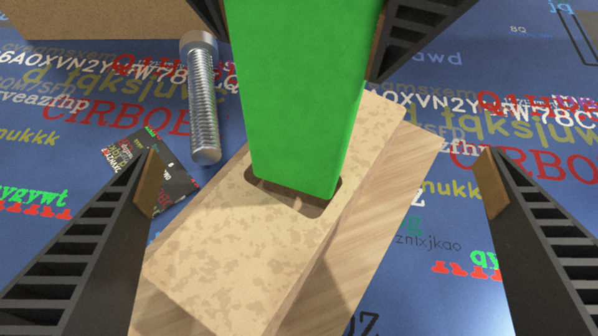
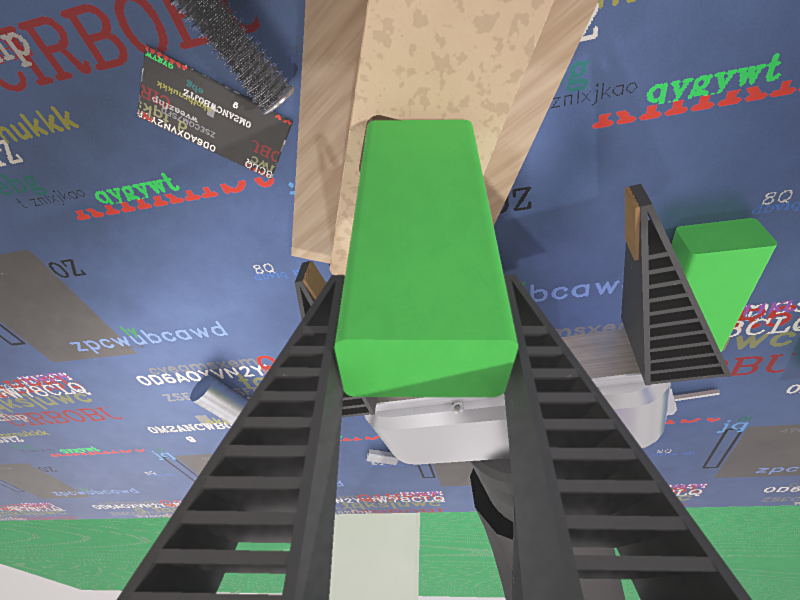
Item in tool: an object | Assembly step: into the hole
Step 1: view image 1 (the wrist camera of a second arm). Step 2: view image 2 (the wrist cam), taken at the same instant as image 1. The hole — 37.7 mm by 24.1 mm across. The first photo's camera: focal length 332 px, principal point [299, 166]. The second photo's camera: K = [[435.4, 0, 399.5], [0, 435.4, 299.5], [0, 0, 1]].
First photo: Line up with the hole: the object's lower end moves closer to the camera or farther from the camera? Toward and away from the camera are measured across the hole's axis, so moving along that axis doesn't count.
Closer
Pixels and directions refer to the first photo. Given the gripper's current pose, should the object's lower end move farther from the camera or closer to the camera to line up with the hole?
Closer
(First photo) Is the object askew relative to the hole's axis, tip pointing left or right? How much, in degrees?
1.3 degrees left
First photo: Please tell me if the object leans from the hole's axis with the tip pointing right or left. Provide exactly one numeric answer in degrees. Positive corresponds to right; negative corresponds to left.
-1.3
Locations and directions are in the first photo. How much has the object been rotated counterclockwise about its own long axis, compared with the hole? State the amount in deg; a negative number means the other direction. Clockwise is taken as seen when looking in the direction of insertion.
13.8
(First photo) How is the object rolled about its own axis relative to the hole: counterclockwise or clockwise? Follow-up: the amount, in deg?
13.8 degrees counterclockwise
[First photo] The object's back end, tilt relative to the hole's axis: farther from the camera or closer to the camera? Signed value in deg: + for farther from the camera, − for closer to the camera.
-2.5
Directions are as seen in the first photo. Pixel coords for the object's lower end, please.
[298, 167]
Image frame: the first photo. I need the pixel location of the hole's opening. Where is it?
[292, 177]
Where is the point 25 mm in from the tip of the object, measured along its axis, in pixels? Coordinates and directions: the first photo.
[300, 131]
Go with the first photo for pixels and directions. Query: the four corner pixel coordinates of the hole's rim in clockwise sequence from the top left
[272, 139], [346, 178], [316, 223], [239, 176]
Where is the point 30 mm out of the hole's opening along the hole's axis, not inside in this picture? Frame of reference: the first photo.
[291, 131]
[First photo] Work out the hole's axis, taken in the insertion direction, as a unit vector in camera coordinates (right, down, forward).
[-0.01, 0.56, 0.83]
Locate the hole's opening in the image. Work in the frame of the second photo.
[416, 159]
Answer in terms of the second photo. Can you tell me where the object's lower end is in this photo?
[419, 150]
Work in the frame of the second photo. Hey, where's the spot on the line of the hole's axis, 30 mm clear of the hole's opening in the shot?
[413, 208]
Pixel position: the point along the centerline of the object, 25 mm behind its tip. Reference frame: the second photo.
[420, 192]
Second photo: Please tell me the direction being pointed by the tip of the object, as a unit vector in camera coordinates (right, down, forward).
[0.02, -0.74, 0.68]
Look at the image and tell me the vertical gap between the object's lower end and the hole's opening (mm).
2.0
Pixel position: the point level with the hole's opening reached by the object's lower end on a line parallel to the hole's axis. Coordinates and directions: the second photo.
[419, 147]
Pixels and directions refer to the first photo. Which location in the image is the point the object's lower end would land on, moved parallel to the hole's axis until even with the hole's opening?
[298, 170]
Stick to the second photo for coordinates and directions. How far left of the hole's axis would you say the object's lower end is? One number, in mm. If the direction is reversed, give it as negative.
-0.9
